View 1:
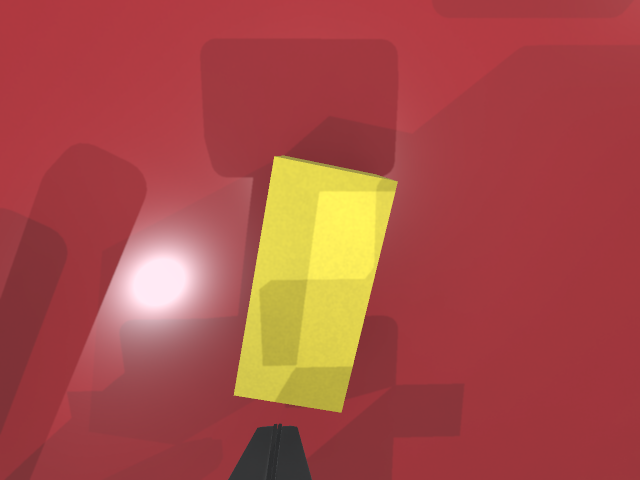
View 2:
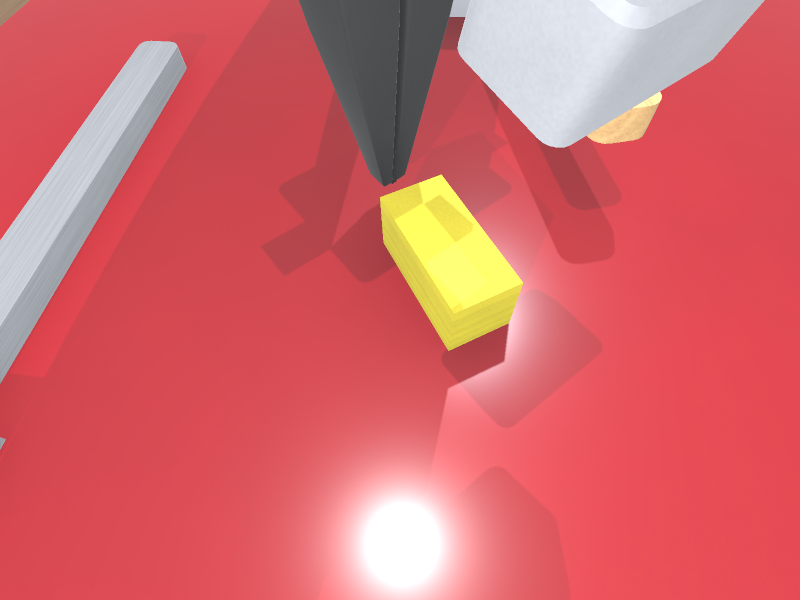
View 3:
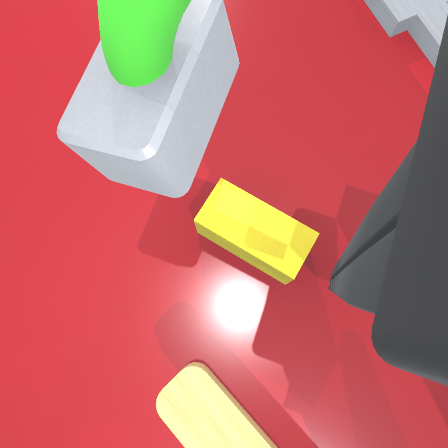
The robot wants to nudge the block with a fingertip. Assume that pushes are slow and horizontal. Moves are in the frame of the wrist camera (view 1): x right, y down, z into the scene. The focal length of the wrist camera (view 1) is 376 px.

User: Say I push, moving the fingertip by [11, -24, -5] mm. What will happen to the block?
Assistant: It slides, and turns counterclockwise by about 15° (seen from above).

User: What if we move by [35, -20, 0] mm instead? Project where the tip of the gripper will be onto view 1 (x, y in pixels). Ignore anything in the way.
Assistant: [404, 362]

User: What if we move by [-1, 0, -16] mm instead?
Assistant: [267, 472]
